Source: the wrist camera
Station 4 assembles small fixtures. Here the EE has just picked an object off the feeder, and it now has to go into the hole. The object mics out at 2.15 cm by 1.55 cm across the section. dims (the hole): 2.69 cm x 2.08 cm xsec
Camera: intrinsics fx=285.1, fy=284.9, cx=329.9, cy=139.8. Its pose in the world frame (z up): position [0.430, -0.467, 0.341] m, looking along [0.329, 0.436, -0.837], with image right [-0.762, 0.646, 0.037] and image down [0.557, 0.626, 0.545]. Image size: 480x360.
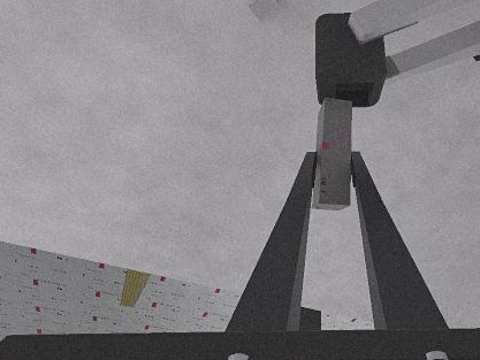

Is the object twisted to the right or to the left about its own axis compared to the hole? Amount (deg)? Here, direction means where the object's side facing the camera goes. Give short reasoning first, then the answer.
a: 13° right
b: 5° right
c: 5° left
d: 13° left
Across its leading end, its midline runs from (321, 105) to (347, 109)
Matched to the hole, that would run from (321, 107) to (347, 107)
So it's rolled about 13° to the right
Answer: a
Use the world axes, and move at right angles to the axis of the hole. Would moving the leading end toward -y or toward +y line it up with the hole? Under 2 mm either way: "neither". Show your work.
Move to the right ≈ 11.6 mm, along [-0.80, 0.60, 0.06]
Move away from the viewer ≈ -1.1 mm, along [0.46, 0.67, -0.59]
y: 11.6 × 0.6 + -1.1 × 0.67 = 6.2 mm
Answer: +y
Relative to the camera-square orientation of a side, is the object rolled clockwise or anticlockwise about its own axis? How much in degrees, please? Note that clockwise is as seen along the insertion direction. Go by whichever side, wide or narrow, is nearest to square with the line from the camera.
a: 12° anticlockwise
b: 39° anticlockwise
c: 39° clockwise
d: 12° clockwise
d
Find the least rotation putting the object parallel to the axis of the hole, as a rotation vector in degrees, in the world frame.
[-1, -2, 2]
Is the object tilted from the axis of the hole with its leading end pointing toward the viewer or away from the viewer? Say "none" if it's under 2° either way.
none
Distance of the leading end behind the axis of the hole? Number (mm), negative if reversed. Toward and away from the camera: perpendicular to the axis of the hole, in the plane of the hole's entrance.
1.1
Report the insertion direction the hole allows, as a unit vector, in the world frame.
[-0.39, -0.44, -0.81]
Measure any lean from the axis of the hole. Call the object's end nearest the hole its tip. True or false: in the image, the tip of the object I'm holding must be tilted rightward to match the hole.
False
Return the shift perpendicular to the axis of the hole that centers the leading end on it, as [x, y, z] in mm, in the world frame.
[-9.8, 6.2, 1.3]
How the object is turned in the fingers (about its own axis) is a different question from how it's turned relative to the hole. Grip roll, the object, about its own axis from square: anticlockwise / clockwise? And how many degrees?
13° clockwise
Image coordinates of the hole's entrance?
(353, 95)
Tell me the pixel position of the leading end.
(334, 107)
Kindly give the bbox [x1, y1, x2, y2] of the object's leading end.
[318, 96, 352, 116]
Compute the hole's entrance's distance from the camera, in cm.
17.1 cm
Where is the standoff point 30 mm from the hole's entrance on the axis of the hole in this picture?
(356, 143)
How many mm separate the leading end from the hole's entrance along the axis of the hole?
6.8 mm
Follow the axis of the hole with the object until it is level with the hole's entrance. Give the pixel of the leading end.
(334, 97)
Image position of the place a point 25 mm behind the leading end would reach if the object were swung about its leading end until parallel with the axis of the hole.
(335, 147)
